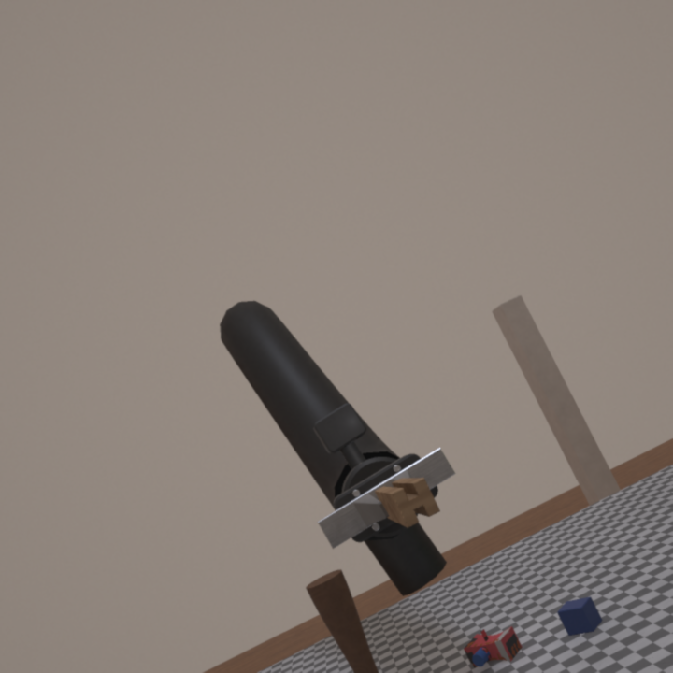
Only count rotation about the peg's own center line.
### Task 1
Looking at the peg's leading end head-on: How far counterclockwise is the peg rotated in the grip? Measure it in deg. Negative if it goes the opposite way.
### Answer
-5

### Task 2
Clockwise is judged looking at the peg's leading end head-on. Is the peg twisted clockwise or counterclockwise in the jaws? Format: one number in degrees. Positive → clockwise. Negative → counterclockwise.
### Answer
5

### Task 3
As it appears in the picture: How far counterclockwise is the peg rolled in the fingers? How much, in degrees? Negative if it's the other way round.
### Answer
-5
